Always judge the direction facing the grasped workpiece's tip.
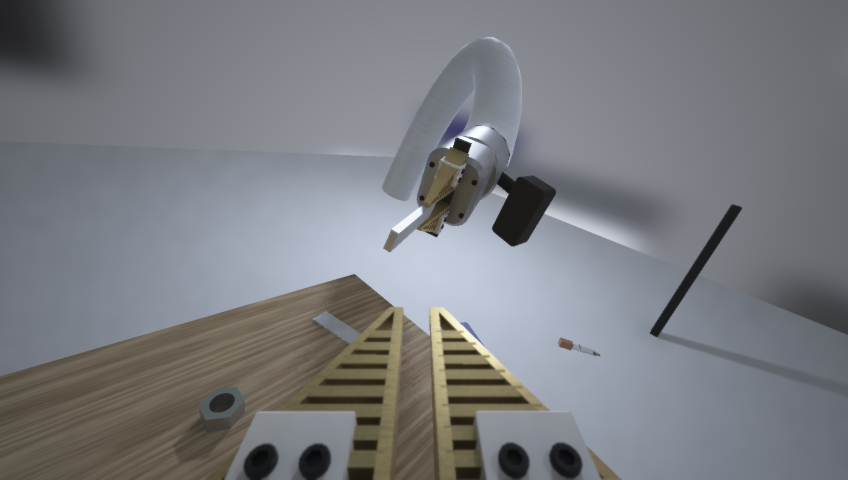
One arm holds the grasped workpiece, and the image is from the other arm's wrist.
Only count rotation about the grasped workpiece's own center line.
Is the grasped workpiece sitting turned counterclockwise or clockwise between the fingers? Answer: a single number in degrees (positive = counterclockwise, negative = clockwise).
-7
